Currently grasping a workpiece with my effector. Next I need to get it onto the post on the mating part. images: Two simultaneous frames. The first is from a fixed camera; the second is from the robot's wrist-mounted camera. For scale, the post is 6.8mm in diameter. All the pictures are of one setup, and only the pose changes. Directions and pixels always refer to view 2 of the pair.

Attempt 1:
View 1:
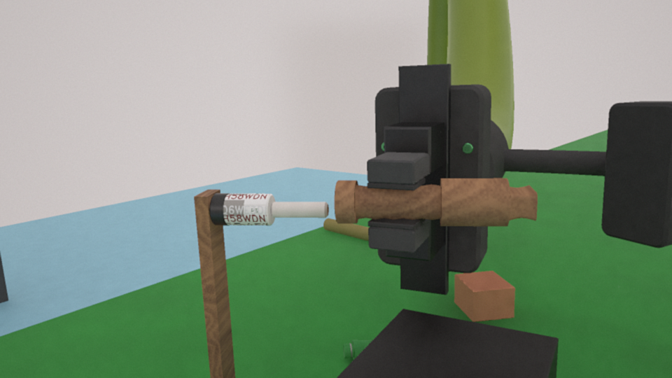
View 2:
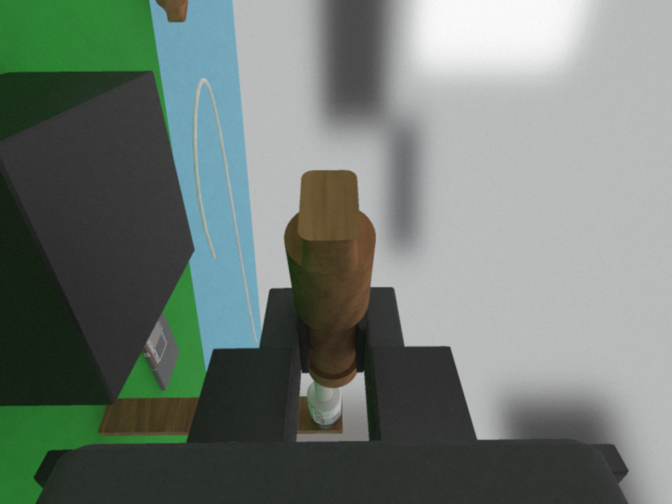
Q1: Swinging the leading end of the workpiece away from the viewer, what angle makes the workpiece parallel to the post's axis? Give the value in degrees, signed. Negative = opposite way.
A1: 0

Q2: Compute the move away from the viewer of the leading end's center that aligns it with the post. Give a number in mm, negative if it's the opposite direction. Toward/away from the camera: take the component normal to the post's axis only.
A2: -1
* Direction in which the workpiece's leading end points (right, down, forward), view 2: [0.00, 0.60, 0.80]

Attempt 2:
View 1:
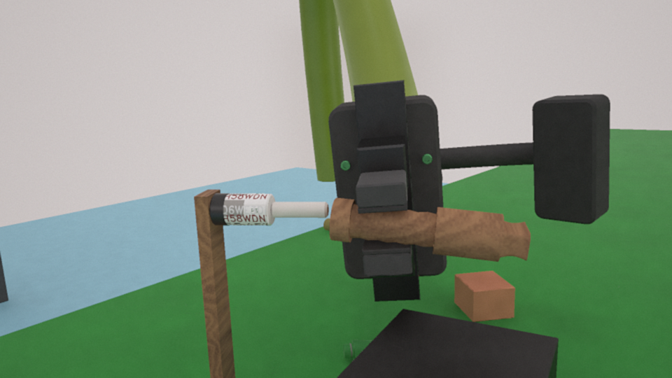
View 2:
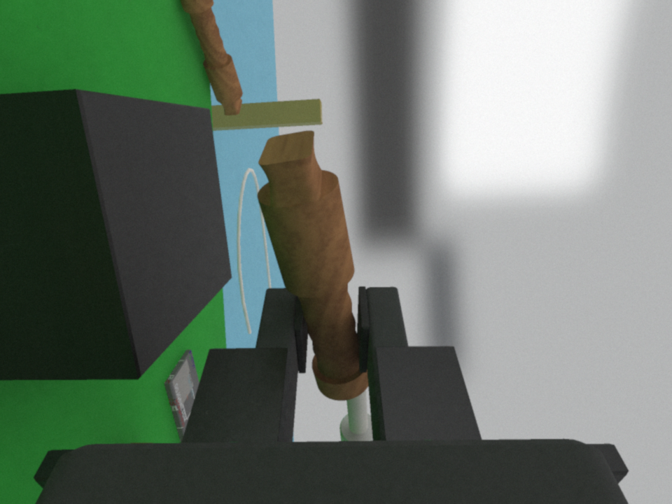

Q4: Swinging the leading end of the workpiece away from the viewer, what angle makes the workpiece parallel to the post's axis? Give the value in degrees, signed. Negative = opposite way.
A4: 2

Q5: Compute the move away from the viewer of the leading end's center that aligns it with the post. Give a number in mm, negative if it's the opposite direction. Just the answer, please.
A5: -1
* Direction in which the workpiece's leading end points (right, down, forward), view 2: [0.17, 0.82, 0.55]

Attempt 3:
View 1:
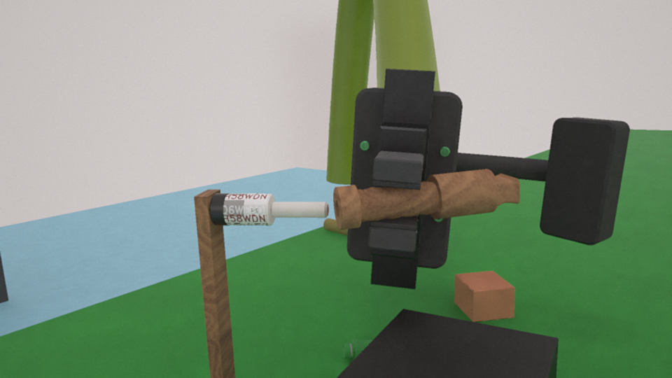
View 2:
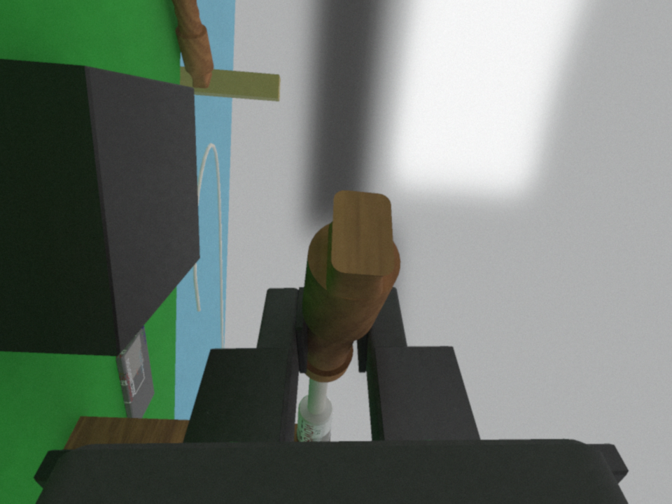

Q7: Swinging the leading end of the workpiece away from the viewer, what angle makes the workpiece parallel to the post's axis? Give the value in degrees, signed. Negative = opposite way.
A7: -20

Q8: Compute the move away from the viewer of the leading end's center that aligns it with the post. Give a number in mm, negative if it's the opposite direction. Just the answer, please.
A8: -2
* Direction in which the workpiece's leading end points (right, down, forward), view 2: [-0.12, 0.52, 0.85]

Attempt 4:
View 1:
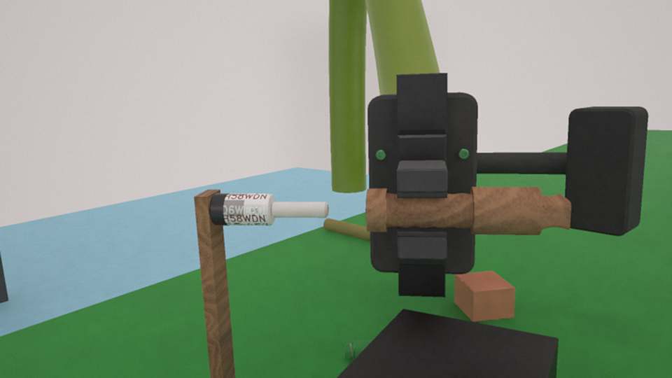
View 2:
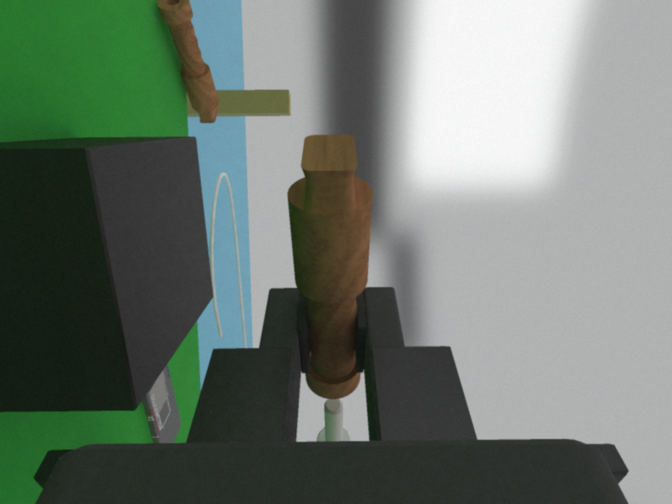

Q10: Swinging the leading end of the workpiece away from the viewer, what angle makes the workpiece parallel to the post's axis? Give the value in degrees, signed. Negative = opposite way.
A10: 0

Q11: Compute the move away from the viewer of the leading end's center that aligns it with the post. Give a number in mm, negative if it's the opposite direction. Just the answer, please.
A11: 0
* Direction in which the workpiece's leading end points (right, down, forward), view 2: [0.01, 0.79, 0.61]

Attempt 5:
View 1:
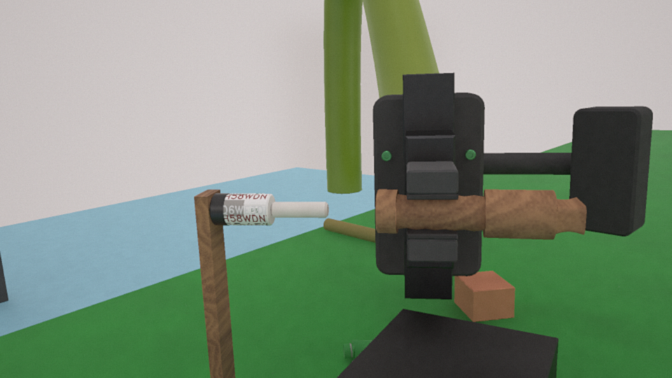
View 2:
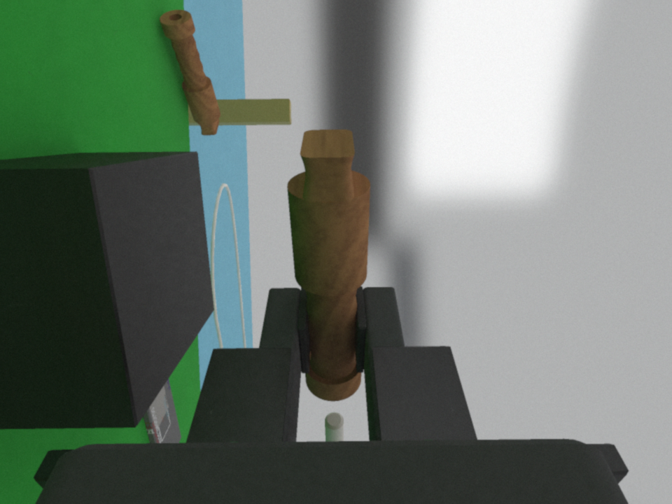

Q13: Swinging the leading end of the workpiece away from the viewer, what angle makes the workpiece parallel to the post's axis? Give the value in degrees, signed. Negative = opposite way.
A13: 3

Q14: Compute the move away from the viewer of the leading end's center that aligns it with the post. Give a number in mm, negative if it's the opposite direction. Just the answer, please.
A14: -2
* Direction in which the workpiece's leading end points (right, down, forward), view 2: [0.01, 0.83, 0.55]

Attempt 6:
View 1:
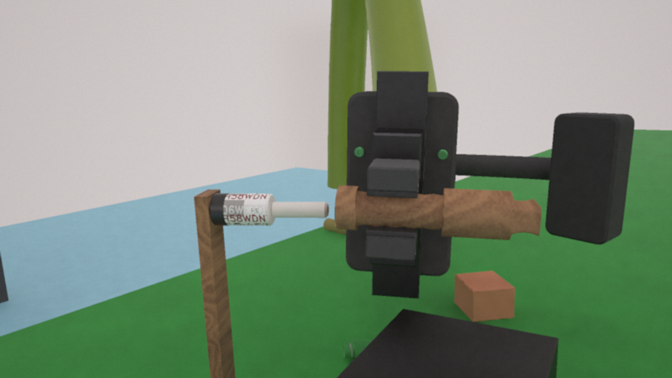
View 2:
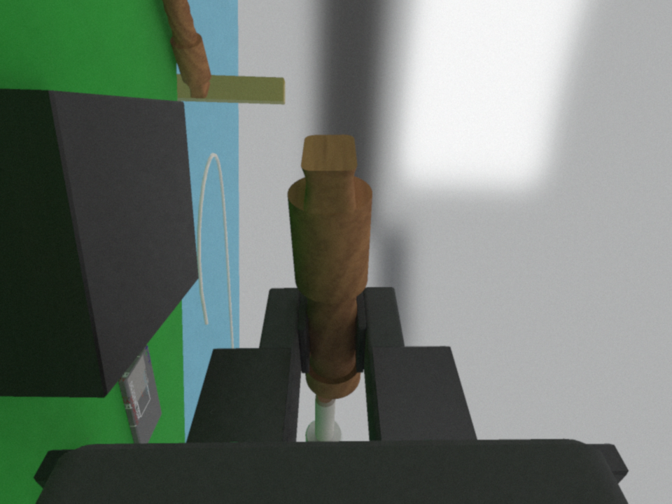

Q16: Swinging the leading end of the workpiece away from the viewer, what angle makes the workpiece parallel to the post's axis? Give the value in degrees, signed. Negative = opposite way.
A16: 1

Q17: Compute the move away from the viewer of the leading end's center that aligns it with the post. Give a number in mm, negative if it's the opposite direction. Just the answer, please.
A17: -5
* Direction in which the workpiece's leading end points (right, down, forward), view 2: [0.01, 0.79, 0.61]
